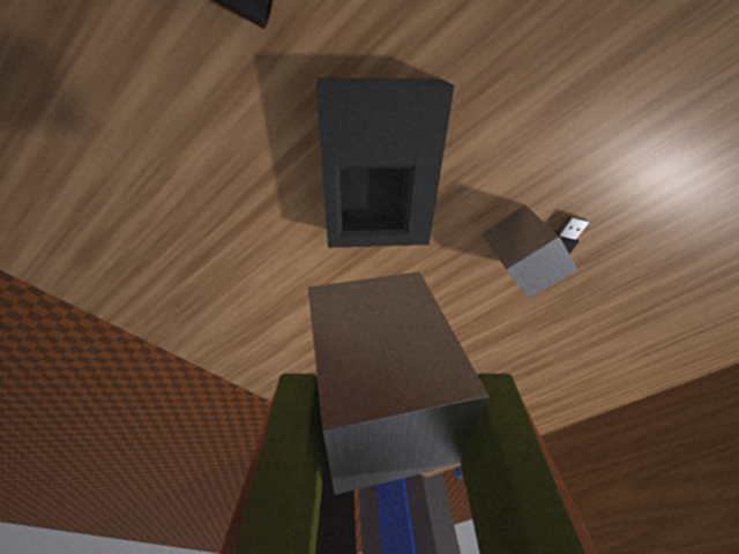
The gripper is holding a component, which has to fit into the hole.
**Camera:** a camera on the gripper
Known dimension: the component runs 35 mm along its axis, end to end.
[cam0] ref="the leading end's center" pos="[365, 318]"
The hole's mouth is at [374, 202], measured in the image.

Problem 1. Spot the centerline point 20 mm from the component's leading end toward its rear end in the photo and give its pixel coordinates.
[384, 382]
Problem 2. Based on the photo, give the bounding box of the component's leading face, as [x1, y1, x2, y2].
[307, 271, 419, 359]
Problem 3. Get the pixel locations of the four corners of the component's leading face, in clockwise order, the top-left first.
[307, 286], [419, 271], [410, 343], [319, 359]
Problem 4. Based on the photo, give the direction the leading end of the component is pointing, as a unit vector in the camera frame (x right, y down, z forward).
[-0.21, -0.61, 0.76]
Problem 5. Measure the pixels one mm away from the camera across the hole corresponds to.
2.0
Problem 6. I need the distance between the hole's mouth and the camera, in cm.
15.2 cm
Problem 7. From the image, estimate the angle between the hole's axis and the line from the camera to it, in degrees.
26
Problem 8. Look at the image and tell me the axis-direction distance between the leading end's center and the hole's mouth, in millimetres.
77
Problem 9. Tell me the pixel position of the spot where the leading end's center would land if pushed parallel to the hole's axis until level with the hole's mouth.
[353, 197]
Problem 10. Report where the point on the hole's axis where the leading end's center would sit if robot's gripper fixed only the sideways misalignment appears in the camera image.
[400, 324]
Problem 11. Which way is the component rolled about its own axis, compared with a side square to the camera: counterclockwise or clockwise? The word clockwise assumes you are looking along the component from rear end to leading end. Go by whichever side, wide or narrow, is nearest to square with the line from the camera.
Clockwise
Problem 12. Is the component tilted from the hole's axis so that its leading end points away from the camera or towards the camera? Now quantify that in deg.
1° towards
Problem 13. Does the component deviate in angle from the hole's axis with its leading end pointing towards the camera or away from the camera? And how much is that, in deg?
1° towards
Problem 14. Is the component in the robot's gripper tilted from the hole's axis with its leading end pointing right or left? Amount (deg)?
8° left
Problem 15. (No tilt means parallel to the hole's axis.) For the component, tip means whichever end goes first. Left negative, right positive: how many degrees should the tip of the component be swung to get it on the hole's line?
8°
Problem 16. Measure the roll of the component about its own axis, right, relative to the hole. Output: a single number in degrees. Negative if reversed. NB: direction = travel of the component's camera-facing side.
-1
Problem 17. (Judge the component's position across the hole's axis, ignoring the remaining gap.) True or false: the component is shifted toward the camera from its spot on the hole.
True
